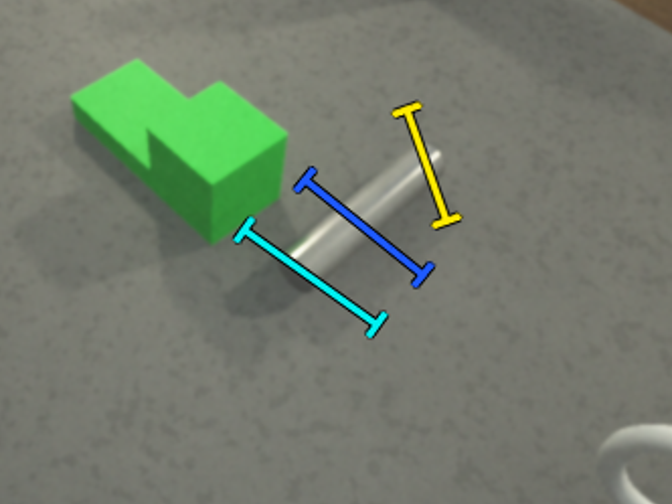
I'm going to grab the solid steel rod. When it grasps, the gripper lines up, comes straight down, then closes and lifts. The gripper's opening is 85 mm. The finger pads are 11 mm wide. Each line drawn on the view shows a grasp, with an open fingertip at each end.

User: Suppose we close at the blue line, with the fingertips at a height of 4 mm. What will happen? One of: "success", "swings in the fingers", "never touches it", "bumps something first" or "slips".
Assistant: success
